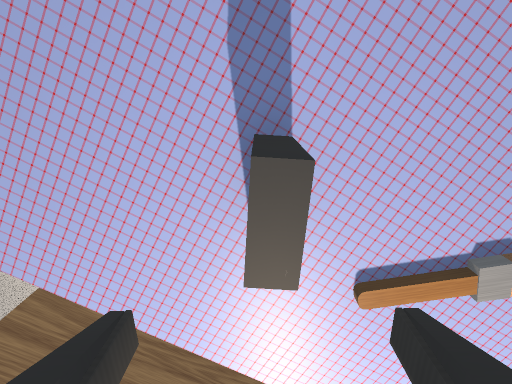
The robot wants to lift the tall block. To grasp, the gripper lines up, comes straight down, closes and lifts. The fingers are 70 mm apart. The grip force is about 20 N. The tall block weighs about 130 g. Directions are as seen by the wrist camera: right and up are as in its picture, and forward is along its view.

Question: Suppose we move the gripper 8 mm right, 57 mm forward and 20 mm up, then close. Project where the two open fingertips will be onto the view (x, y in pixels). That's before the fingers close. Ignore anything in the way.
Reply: (203, 227) and (349, 224)

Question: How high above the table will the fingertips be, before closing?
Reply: 77 mm

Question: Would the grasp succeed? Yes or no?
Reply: Yes

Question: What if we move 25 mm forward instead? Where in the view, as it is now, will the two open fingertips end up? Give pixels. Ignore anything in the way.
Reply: (165, 293) and (357, 291)

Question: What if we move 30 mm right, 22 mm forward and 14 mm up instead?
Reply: (248, 256) and (447, 254)

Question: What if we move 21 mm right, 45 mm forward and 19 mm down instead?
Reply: (228, 318) and (388, 317)
